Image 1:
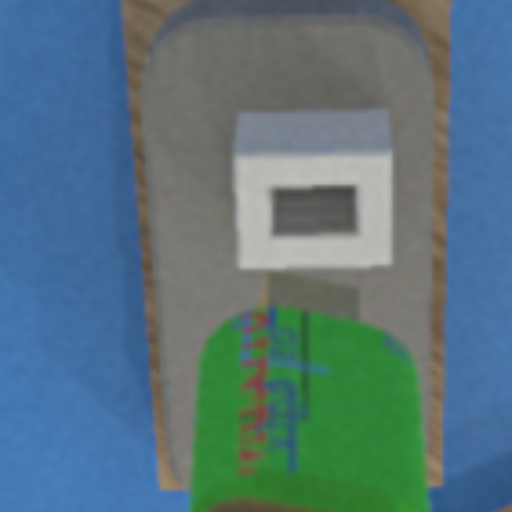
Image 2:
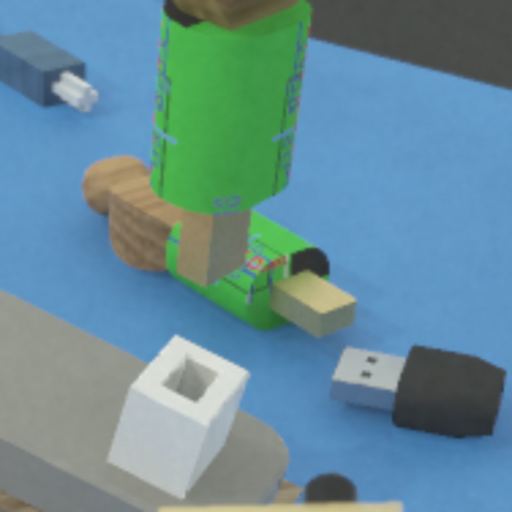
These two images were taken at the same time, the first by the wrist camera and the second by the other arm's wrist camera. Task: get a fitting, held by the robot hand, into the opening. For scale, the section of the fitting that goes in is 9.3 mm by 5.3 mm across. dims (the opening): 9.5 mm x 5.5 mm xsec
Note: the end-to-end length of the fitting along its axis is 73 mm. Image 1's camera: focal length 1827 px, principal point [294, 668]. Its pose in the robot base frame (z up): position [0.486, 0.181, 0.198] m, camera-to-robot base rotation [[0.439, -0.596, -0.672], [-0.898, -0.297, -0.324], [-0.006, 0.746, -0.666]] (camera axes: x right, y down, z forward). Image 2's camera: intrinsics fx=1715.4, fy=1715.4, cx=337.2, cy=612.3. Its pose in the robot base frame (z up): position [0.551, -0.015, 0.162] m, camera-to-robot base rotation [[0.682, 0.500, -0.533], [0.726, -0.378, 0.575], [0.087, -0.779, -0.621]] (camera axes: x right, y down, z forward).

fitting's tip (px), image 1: [307, 298]
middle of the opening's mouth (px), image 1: [313, 211]
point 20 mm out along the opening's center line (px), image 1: [312, 282]
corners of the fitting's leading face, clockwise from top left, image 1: [270, 269], [355, 287], [343, 327], [259, 310]
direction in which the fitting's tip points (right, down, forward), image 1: [0.00, -0.71, 0.71]
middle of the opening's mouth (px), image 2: [192, 377]
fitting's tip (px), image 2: [211, 270]
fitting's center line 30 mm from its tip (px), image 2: [232, 67]
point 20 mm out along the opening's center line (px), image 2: [229, 268]
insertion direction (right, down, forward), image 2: [-0.32, 0.69, 0.65]
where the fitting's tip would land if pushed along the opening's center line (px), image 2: [178, 368]
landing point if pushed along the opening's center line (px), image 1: [308, 235]
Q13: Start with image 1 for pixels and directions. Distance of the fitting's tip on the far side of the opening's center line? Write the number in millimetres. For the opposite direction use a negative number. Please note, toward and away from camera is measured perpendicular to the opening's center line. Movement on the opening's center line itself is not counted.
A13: 2.6
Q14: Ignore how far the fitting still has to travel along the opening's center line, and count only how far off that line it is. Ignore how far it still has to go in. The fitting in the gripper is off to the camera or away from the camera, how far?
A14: Away from the camera, 2.6 mm.
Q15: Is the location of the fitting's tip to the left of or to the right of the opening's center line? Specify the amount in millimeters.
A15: left, 0.5 mm
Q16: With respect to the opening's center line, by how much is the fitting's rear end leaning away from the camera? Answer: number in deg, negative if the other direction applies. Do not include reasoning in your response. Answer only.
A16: 11
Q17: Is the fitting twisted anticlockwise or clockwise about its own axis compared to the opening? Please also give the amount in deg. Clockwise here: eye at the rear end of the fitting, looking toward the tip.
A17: clockwise, 15°
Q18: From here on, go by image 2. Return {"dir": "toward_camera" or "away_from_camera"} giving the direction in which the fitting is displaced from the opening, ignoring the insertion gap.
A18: {"dir": "away_from_camera"}
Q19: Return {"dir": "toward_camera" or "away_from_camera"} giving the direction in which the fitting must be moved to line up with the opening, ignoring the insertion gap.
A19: {"dir": "toward_camera"}
